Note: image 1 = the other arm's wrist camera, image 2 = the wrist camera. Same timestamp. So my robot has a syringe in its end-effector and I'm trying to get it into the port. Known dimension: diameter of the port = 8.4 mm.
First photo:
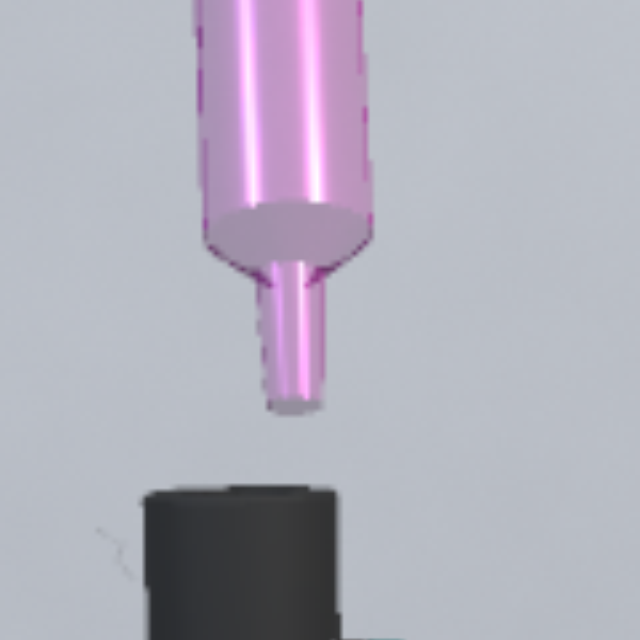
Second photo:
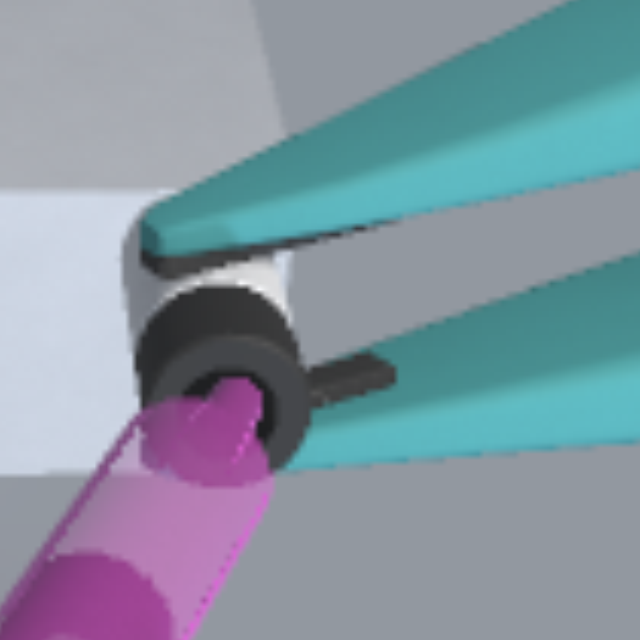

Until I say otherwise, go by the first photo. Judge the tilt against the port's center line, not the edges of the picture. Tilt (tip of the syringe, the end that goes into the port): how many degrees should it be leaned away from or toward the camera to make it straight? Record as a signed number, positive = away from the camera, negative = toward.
21°
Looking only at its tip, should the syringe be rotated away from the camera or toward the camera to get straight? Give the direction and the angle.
Away from the camera, 21°
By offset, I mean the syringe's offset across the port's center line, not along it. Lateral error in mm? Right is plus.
4.1 mm
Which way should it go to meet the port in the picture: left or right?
Left
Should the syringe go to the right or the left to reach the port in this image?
The left
